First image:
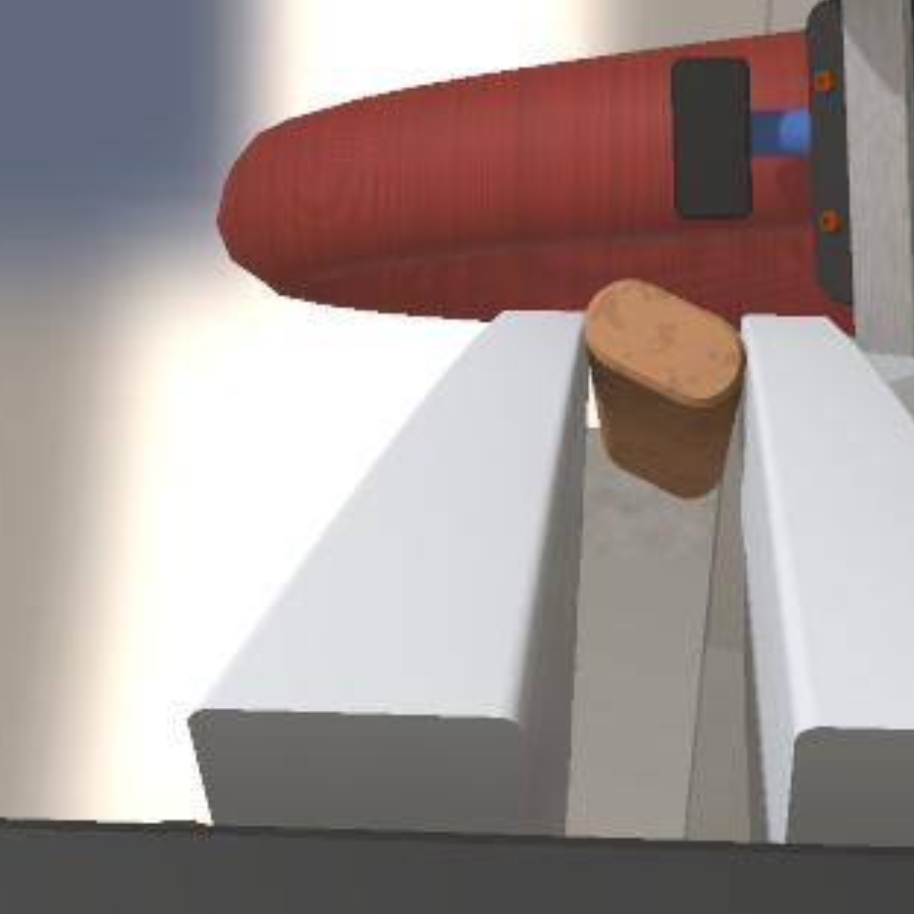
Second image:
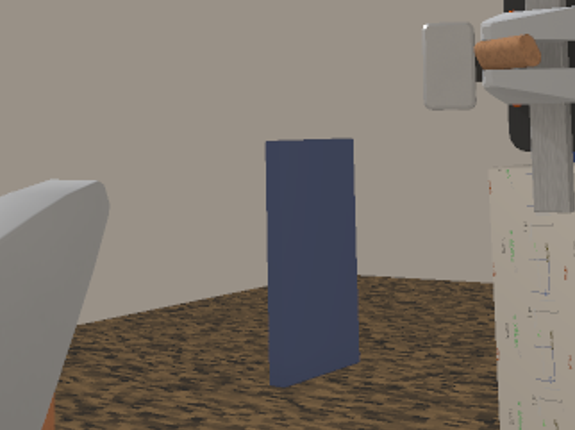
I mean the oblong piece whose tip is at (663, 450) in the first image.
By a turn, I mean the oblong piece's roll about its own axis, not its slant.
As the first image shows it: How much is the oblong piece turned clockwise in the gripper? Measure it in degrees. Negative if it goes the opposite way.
+25

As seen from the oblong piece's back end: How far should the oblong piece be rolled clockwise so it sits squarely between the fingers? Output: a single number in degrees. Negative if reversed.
-25
